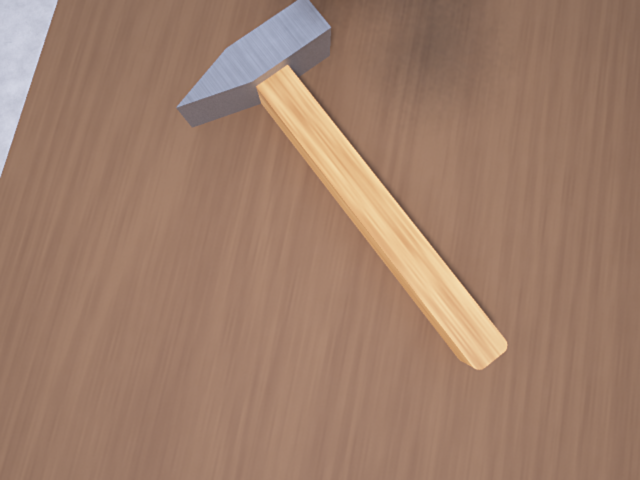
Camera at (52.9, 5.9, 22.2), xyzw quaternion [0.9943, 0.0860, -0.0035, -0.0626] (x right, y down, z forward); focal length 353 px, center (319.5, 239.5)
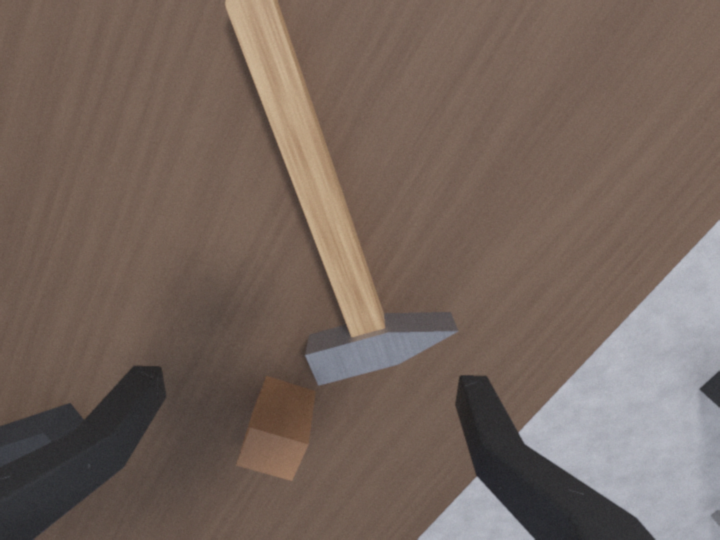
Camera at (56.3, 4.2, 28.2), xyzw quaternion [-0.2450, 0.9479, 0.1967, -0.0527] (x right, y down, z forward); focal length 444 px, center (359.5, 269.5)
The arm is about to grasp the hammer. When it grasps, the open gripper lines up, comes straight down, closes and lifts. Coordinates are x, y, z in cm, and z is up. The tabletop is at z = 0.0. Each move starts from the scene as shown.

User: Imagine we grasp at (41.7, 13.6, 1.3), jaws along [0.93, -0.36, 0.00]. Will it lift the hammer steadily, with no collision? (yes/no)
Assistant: no

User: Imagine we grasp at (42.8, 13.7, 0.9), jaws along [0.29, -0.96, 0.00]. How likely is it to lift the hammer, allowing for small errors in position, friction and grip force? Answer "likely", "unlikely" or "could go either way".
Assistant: unlikely

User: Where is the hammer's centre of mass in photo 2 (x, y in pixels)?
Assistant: (363, 327)
